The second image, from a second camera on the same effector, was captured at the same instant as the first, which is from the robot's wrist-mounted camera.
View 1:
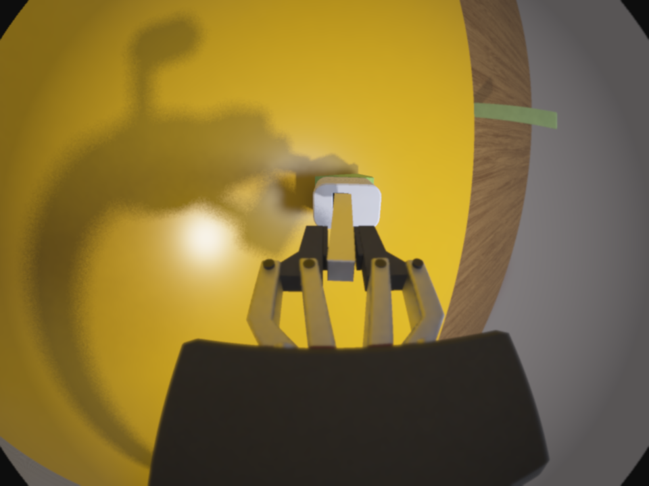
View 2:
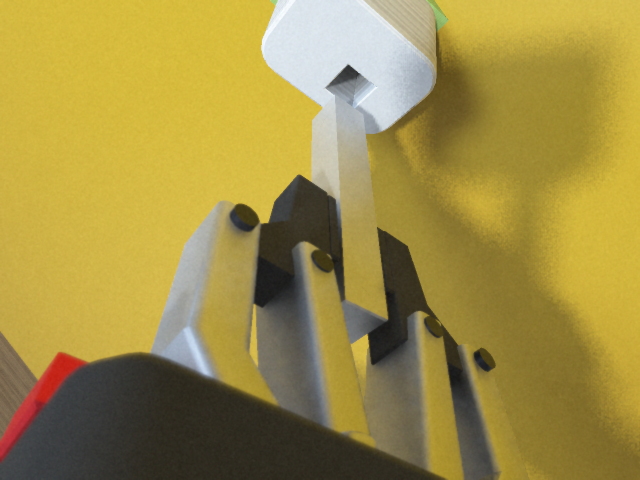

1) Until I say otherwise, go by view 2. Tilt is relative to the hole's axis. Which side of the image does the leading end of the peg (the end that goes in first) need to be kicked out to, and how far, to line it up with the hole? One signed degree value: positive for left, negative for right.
-7°
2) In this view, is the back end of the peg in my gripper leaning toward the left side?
No
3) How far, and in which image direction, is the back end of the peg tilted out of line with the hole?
7° to the right
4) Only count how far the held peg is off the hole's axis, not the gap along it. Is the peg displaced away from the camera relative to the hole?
Yes
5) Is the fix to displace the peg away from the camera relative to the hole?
No
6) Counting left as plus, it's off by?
2.2 mm
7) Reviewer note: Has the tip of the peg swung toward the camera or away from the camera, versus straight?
The tip has swung 6° away from the camera.
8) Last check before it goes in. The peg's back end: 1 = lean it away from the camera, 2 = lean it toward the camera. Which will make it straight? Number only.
1
